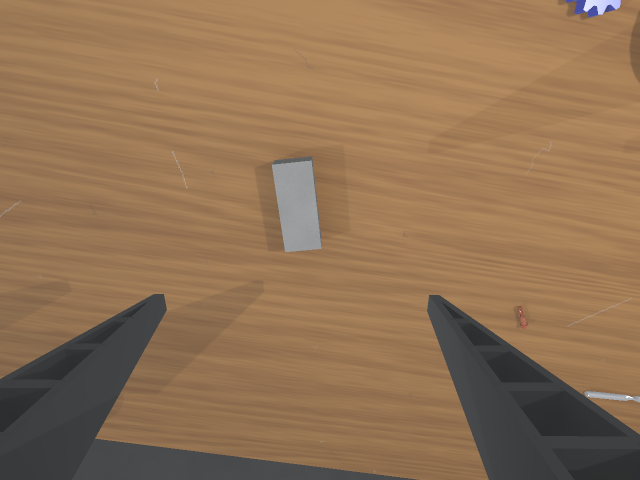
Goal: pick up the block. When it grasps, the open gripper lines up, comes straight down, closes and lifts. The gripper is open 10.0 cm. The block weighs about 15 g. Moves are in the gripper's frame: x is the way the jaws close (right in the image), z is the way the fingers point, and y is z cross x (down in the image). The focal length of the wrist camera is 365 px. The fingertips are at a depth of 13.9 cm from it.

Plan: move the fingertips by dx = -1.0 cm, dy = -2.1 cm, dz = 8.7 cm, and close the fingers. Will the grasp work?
Yes
